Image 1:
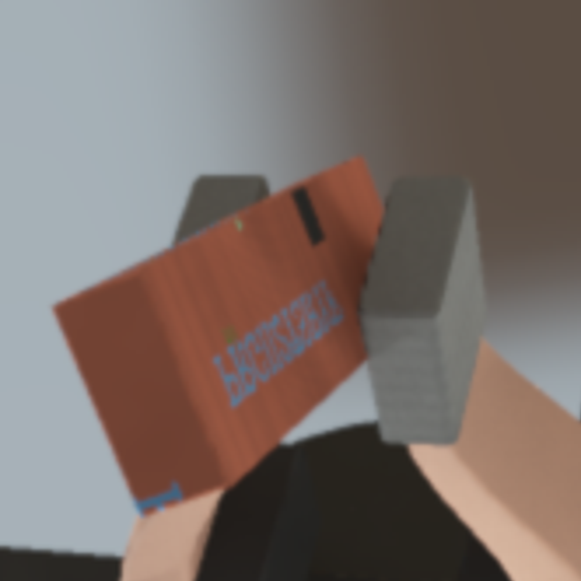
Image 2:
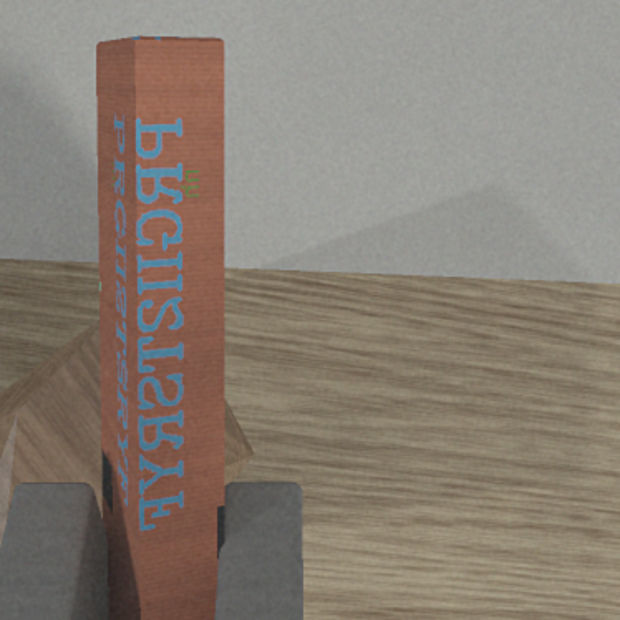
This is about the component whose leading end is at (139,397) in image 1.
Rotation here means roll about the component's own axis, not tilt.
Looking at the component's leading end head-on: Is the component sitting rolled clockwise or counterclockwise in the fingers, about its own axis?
counterclockwise

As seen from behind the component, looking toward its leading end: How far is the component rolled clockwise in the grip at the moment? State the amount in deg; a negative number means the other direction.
23

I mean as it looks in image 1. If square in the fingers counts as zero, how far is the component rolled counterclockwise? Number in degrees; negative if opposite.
23
